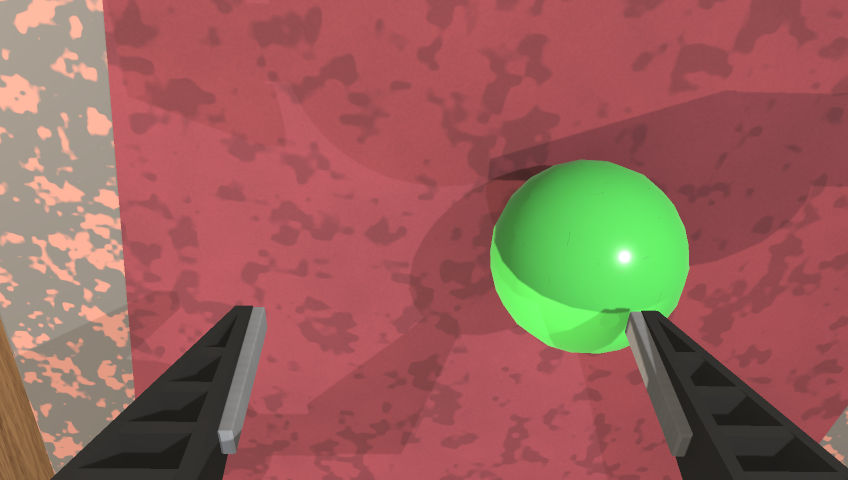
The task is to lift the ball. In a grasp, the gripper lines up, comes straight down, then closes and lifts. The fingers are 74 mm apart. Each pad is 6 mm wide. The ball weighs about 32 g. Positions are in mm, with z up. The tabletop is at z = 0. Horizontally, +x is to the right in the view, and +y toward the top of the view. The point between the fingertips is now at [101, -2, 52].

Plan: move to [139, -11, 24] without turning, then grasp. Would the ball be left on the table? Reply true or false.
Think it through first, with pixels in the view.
Open fingertips: [446, 266] and [744, 271]
Their height above the table: 24 mm
Way in: clear.
The fingers overlap it by 23 mm from their tips.
Width at the pads: 46 mm
Once gripped, the pads press on it about 5° from head-on.
Weight: about 32 g
Center of mass: [586, 256], 3 mm horizontally from the middle of where it's gripped
The pads can hold that.
Answer: false

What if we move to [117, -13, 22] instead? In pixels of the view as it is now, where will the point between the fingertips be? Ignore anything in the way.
[507, 271]
